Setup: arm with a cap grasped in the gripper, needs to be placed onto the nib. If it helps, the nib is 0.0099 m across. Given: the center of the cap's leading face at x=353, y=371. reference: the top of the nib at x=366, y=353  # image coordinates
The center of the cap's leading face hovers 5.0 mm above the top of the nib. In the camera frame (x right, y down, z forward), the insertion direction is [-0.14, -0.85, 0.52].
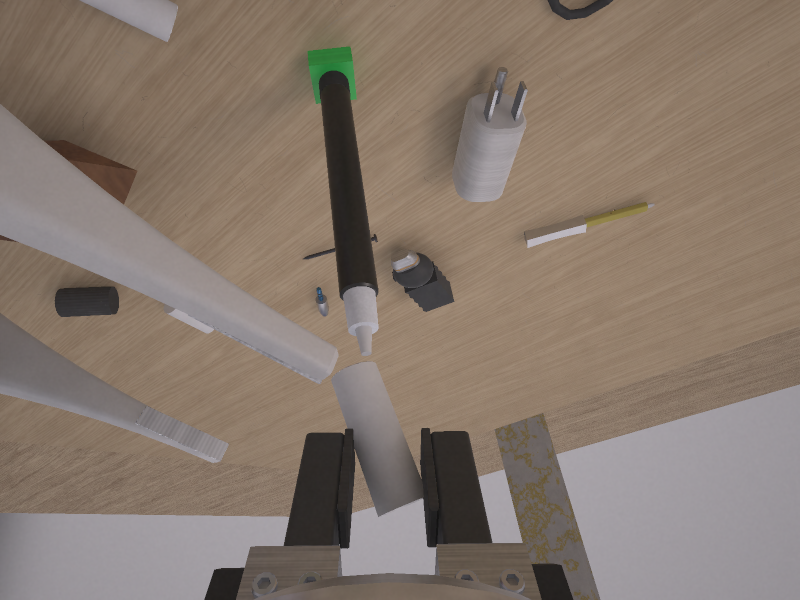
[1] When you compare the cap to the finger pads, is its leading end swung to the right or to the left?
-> Left

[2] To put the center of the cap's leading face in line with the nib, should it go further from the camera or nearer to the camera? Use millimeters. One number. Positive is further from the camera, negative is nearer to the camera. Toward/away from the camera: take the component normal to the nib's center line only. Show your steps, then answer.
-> Leading end at x=353, y=371, nib at x=366, y=353
Gap along the axis ≈ 5.0 mm
Pushed straight on, it lands at x=351, y=355
Its miss has a component of 0.2 px nearer to the camera
Scale that way ≈ 1.5 px/mm
Offset = 0.2 / 1.5 = 0.1 mm
So: 0.1

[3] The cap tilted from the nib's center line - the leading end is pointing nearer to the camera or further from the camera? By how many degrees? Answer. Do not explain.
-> 6° nearer

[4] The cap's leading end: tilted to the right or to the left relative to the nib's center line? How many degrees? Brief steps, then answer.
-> Leading end at x=353, y=371
30 mm back along its center line: x=393, y=478
If it were straight, that would be at x=365, y=484
The difference has a component of 28.3 px to the right
At about 4.03 px/mm, that's 28.3 / 4.03 = 7.0 mm
Its tail end leans asin(7.0 / 30) = 13° that way, so its leading end points to the left
So: 13° left

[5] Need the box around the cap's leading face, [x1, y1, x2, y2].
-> [330, 360, 375, 382]

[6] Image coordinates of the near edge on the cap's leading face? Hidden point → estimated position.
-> x=352, y=364

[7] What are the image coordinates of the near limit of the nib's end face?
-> x=366, y=351

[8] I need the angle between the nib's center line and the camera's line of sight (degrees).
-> 65

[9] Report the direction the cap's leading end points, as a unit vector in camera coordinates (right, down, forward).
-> [-0.36, -0.84, 0.40]

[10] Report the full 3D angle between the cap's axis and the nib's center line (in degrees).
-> 15
